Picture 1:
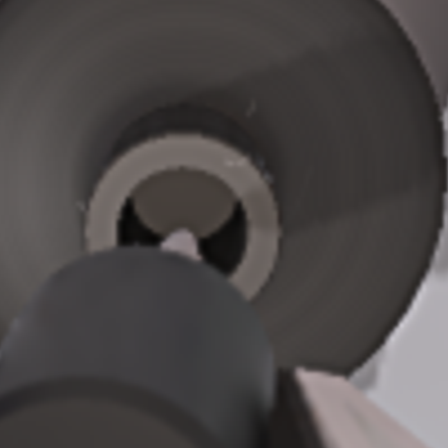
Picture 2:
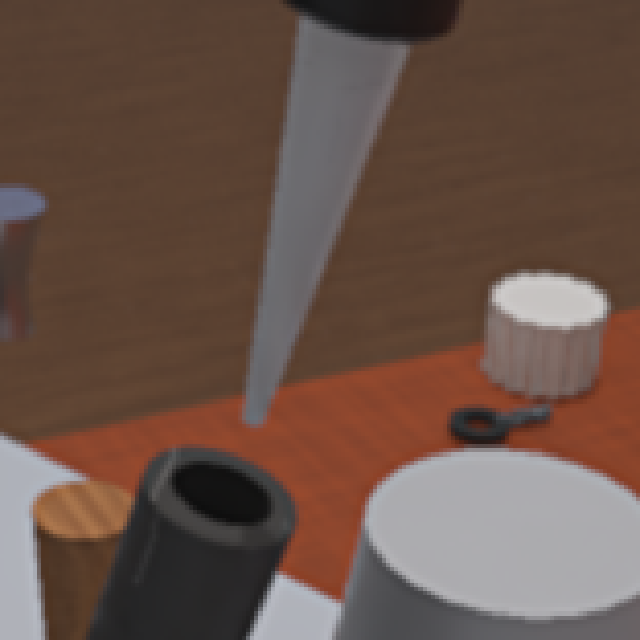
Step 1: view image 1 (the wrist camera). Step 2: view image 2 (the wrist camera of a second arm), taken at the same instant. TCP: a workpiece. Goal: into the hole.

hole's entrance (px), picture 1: (182, 232)
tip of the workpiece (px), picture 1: (182, 242)
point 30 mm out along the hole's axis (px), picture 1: (180, 273)
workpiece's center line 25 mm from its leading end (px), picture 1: (163, 302)
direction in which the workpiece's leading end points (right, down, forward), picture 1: [0.13, -0.23, 0.96]
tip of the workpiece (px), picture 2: (252, 420)
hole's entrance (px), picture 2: (222, 493)
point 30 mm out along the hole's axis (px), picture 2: (305, 276)
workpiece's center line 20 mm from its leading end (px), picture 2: (293, 265)
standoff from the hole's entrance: 10.8 mm
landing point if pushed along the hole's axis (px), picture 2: (224, 493)
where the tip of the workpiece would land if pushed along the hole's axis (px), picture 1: (183, 229)
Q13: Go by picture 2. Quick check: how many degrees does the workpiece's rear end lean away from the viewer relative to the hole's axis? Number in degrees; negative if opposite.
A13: +1
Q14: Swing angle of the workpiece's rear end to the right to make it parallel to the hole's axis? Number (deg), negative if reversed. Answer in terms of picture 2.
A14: +5
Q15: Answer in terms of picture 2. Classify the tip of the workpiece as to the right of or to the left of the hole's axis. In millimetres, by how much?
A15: 0.3 mm right
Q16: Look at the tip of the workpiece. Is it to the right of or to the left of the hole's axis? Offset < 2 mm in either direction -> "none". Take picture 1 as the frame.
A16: none
